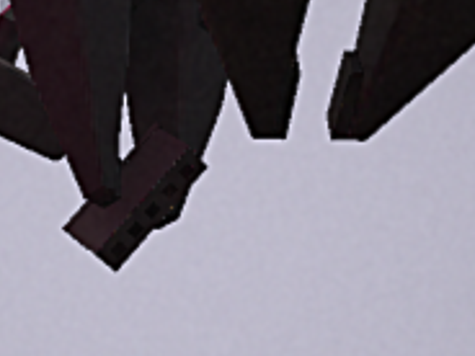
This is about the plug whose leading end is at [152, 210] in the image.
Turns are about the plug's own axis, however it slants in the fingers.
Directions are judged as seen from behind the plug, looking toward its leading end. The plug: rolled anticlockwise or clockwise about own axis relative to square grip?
anticlockwise

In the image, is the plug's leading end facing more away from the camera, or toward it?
toward
